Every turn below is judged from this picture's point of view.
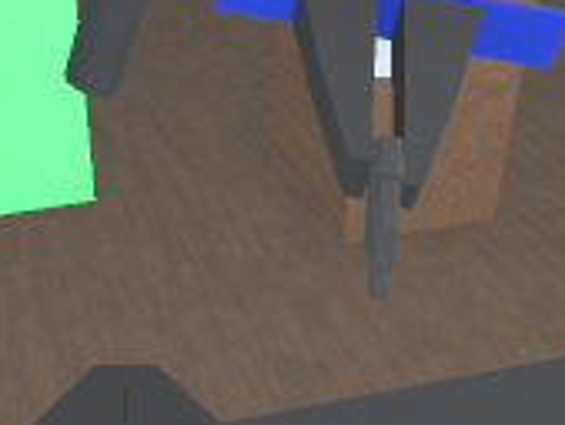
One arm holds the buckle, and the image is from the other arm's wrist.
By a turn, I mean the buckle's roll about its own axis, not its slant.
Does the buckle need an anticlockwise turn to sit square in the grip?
No
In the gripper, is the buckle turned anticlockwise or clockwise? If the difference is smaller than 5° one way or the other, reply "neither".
Anticlockwise
